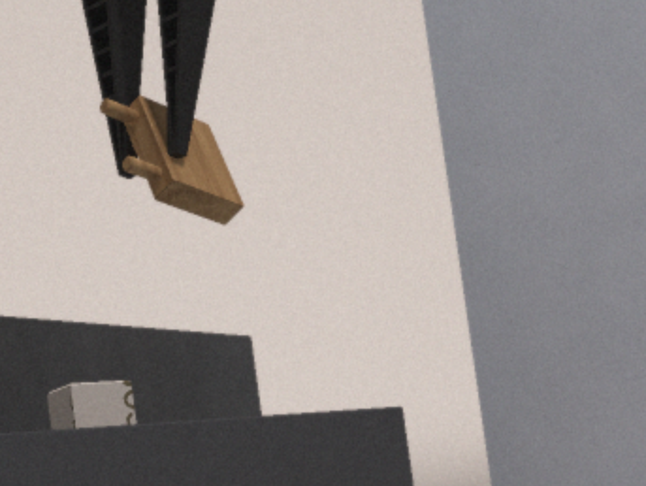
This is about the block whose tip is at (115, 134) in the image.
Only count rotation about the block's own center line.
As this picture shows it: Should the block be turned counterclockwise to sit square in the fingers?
No
